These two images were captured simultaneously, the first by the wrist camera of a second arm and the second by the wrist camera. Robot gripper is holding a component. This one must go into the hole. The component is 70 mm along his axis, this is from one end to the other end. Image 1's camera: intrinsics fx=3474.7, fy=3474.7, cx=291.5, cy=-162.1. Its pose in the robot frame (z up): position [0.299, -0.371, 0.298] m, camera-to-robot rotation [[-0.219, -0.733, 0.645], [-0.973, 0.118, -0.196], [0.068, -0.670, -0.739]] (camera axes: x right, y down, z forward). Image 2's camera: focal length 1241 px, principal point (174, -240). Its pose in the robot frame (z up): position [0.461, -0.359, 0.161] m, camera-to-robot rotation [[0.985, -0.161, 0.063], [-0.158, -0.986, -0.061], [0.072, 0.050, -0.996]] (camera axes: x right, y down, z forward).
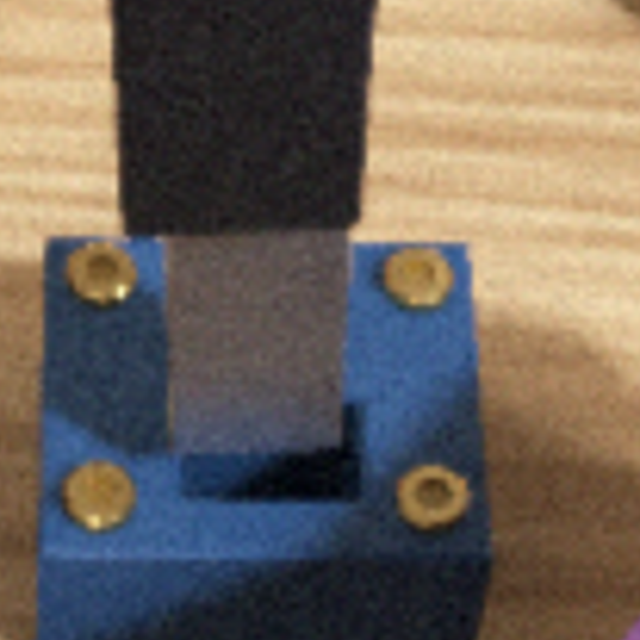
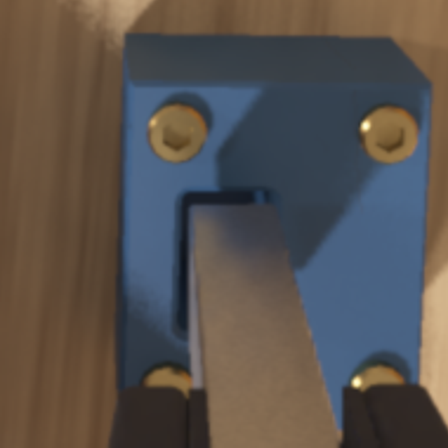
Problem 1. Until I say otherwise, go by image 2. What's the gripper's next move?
Swing the component's back end 2 deg right and 4 deg away from the camera, pivoting on its tip. Move the component 1.8 mm away from the camera. Then slide it straight in.
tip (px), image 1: (253, 404)
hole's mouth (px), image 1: (269, 443)
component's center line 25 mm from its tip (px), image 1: (255, 260)
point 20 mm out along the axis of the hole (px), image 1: (284, 322)
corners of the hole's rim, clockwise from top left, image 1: (179, 393), (356, 395), (361, 495), (180, 493)
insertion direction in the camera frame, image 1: [-0.07, 0.67, 0.74]
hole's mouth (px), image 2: (226, 264)
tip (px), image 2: (233, 275)
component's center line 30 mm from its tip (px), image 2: (255, 416)
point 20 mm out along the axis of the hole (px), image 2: (249, 355)
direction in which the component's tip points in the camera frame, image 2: [-0.01, 0.01, 1.00]
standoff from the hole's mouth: 6.7 mm
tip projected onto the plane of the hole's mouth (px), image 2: (226, 248)
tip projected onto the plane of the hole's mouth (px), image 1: (249, 444)
